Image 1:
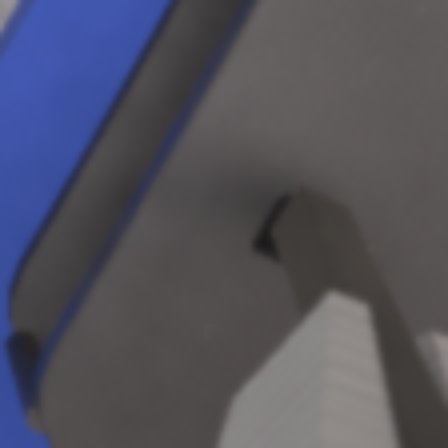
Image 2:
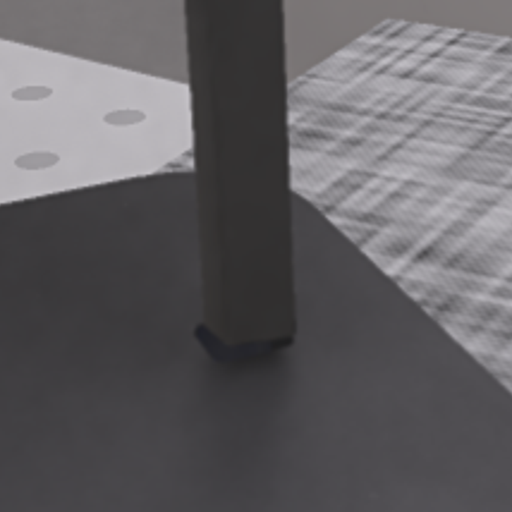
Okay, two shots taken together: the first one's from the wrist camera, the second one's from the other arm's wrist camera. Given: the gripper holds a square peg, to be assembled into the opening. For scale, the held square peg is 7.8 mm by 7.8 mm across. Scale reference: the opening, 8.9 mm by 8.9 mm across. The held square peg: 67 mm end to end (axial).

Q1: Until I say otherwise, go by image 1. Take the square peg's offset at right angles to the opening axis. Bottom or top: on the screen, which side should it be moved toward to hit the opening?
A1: bottom
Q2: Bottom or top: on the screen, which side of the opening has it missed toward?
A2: top
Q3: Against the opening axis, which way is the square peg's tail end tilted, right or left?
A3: left
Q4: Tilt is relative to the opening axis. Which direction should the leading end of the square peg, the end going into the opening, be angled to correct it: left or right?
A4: left
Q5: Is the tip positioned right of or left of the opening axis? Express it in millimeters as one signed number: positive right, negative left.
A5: 2
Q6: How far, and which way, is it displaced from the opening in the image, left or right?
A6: 2 mm right
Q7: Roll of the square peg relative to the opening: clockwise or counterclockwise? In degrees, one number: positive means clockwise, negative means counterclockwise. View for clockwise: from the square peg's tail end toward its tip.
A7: 0
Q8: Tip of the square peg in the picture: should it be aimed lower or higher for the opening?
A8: lower
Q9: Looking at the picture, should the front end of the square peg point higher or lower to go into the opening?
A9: lower
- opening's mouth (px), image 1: [294, 233]
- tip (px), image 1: [311, 219]
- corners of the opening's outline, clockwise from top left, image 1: [281, 192], [340, 217], [308, 273], [248, 249]
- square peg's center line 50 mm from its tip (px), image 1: [391, 415]
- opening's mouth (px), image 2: [242, 335]
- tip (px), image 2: [250, 331]
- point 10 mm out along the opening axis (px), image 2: [234, 249]
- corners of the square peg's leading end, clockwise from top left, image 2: [202, 325], [271, 315], [299, 336], [227, 347]
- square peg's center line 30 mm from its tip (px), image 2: [235, 34]
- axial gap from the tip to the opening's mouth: 2 mm
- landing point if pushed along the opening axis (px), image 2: [251, 347]
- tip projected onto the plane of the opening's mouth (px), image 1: [306, 215]
